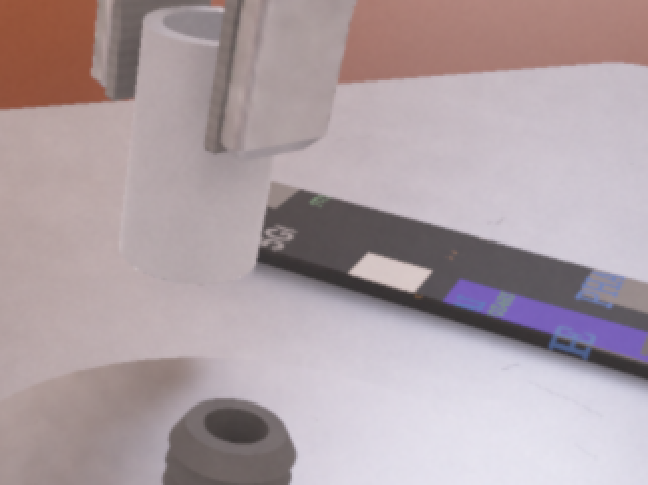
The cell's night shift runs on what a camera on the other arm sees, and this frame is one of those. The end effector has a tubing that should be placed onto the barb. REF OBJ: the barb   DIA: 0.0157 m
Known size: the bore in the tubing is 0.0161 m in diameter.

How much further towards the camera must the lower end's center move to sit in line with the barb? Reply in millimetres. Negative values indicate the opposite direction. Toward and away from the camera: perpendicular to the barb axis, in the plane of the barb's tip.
+47
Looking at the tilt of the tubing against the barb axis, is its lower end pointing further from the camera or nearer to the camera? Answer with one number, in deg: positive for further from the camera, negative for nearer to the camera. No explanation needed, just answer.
0
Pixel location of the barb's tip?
[236, 425]
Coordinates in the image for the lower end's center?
[186, 254]
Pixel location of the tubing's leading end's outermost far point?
[192, 227]
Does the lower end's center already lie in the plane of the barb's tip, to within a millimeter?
yes
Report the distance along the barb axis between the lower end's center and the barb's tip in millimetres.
0 mm
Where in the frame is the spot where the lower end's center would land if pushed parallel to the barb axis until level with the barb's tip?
[186, 255]
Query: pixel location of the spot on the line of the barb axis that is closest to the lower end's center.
[236, 424]
